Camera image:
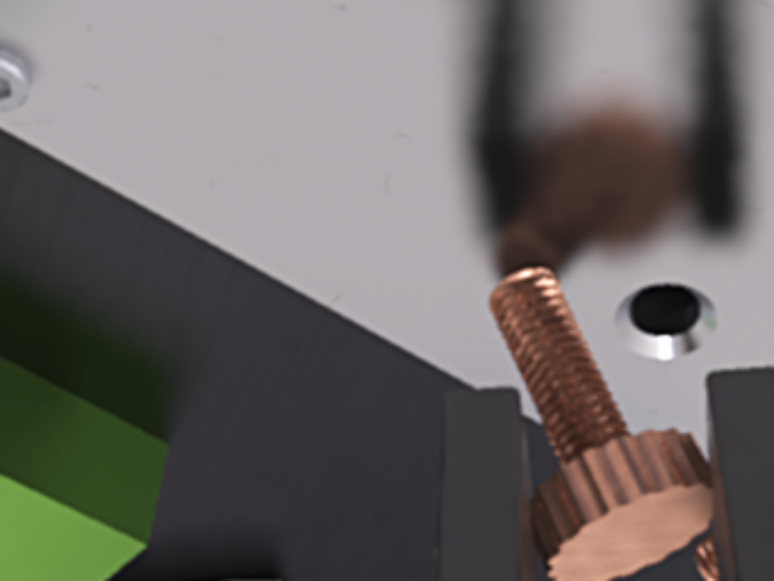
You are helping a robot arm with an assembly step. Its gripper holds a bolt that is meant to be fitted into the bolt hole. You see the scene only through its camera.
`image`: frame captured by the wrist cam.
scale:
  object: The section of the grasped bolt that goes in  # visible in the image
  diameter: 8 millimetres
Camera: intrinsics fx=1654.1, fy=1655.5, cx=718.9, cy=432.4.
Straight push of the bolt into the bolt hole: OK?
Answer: Not yet. Swing the bolt's rear end 22° left and 17° toward the camera, pivoting on its tip. Move the bolt 15.6 mm right and 6.7 mm away from the camera. Then slide it straight in.
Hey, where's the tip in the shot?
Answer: (521, 289)
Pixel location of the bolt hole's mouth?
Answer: (665, 321)
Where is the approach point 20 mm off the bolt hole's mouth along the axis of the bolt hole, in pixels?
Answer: (673, 456)
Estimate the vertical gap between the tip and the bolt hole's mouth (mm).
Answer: 1.8
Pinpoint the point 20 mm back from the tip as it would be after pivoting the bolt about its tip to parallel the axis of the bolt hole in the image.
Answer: (517, 427)
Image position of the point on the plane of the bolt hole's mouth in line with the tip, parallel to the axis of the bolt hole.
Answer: (521, 278)
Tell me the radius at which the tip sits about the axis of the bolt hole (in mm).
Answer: 16.9
